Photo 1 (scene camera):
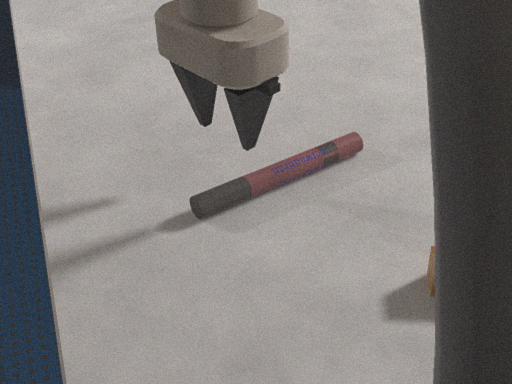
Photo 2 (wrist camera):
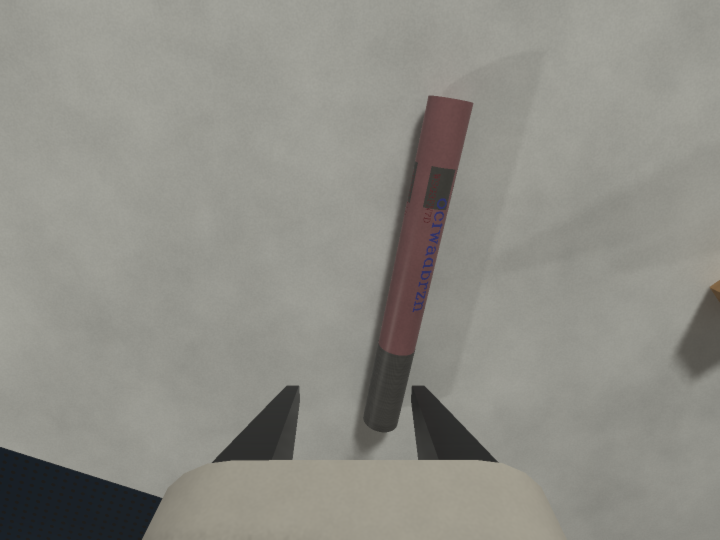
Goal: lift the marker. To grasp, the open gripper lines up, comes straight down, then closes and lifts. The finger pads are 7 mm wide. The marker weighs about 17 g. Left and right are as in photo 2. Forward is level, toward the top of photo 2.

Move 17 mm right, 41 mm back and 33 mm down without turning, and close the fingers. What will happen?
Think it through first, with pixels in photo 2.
Open fingertips: (349, 421) and (435, 421)
Their height above the table: 8 mm
Way in: clear.
The fingers overlap it by 8 mm from their tips.
Width at the pads: 16 mm
Once gripped, the pads press on it head-on.
Weight: about 17 g
Center of mass: (410, 282), 69 mm horizontally from the middle of where it's gripped
The pads can hold that.
Answer: It's held firmly, and lifts cleanly.
